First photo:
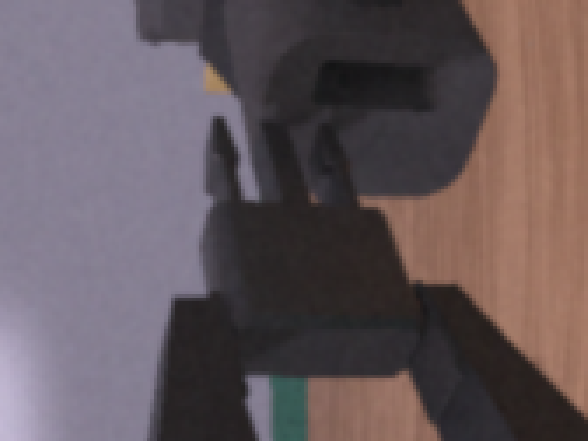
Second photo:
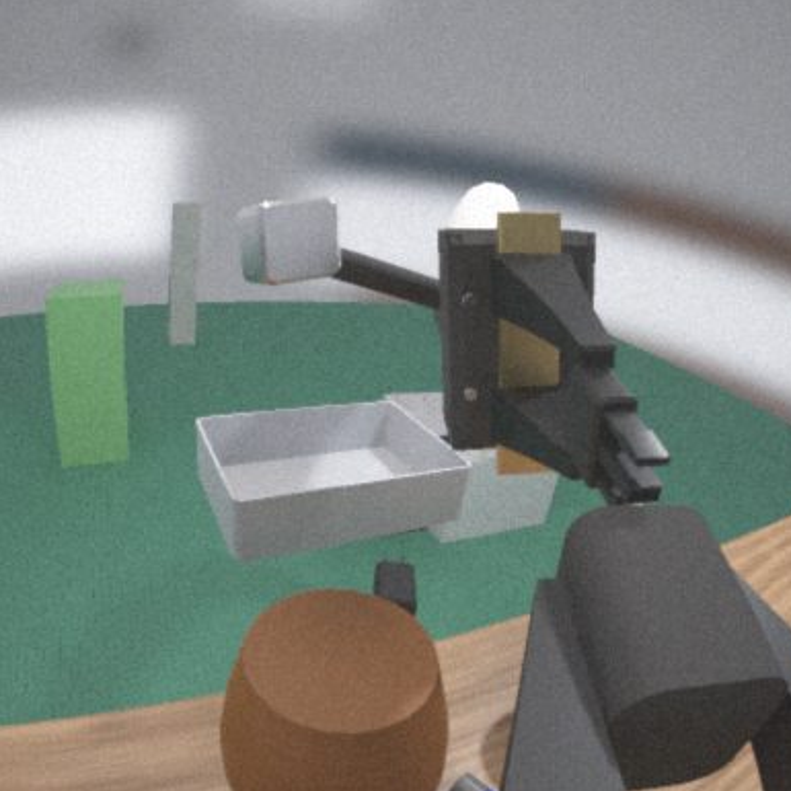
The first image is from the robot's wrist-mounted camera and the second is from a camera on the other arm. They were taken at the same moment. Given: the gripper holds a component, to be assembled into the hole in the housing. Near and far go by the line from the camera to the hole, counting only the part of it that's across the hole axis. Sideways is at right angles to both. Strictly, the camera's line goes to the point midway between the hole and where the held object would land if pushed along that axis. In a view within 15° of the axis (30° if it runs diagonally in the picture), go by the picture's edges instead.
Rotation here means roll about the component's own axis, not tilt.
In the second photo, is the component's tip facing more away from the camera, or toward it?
Toward
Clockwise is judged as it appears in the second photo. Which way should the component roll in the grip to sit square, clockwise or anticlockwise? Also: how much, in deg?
0 degrees
